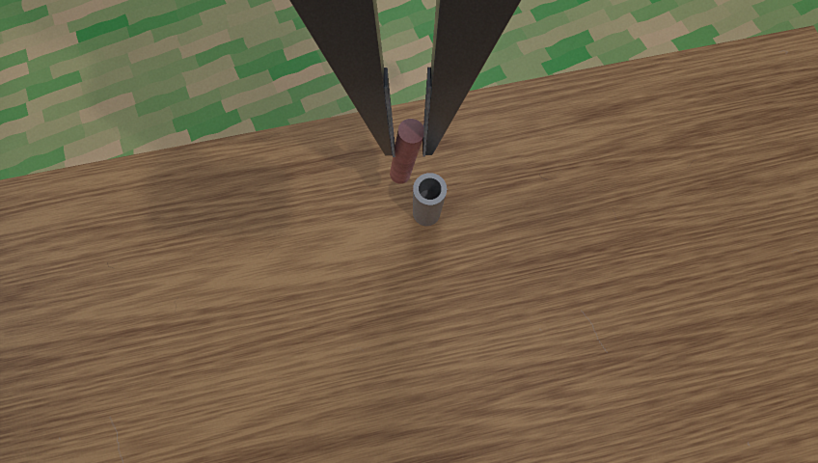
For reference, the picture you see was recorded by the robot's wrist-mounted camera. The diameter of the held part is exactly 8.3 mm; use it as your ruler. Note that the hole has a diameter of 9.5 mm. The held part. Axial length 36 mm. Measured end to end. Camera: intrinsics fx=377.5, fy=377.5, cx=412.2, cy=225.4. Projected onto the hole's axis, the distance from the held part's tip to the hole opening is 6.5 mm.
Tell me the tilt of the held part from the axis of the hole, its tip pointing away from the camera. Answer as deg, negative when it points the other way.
0

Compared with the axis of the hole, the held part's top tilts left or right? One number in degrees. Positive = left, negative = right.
-7

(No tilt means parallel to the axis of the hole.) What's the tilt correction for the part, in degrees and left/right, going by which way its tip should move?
7° right

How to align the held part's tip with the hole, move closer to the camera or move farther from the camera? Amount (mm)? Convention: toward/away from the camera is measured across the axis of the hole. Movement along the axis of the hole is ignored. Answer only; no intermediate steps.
Closer, 3.5 mm

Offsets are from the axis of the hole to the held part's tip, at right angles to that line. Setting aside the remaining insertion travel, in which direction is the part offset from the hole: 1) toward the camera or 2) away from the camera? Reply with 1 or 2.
2

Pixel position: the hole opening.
[430, 188]

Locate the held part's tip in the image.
[400, 174]

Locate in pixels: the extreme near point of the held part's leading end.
[399, 183]

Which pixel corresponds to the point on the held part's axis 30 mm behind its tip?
[409, 139]

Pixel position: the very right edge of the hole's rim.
[441, 189]

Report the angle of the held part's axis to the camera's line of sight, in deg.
22°

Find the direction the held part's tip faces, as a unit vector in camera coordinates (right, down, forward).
[-0.13, 0.24, 0.96]

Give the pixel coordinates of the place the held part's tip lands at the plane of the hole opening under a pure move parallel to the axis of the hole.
[400, 179]
